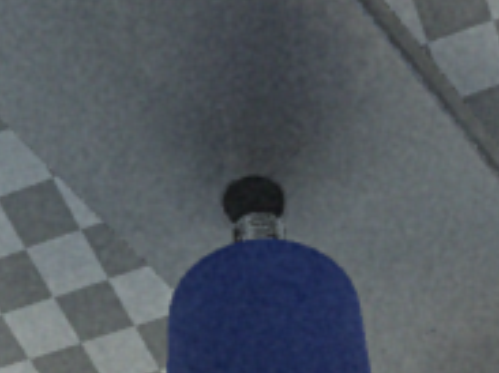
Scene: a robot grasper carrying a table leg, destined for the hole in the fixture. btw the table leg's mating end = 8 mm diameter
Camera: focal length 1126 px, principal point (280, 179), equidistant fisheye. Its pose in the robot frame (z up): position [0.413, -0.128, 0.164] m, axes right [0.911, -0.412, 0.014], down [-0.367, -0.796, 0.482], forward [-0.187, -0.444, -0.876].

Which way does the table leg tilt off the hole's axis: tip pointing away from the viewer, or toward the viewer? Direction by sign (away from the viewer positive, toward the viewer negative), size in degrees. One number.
-0.5
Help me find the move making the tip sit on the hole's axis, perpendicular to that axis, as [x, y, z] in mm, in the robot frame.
[0.3, 2.5, 0.0]
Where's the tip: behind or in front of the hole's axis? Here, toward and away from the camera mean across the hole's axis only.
Behind
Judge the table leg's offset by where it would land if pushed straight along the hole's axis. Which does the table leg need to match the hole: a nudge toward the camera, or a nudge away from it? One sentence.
It needs a nudge toward the camera.
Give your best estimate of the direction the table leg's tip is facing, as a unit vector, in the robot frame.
[-0.03, 0.02, -1.00]
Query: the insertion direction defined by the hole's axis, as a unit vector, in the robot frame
[0.00, 0.00, -1.00]
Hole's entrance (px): (253, 206)
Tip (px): (259, 234)
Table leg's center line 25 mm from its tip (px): (266, 340)
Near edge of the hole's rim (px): (254, 178)
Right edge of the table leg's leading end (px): (285, 234)
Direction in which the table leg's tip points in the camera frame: [-0.05, -0.49, 0.87]
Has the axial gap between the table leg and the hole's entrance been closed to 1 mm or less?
No
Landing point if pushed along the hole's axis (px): (259, 219)
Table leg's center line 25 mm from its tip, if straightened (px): (258, 339)
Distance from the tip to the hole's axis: 2.5 mm
